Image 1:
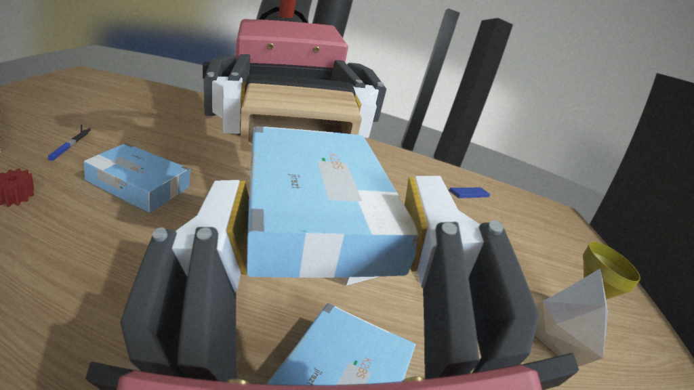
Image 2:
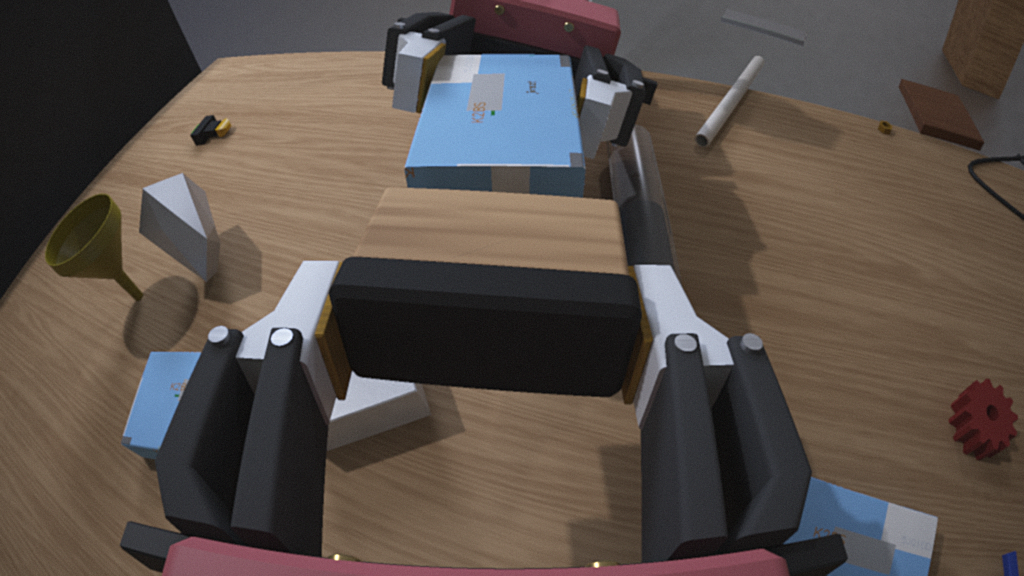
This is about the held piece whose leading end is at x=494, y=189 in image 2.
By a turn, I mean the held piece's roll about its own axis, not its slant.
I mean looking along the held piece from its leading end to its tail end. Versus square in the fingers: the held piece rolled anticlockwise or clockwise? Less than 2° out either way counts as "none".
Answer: anticlockwise
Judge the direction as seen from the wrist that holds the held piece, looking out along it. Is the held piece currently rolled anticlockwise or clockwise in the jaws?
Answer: clockwise
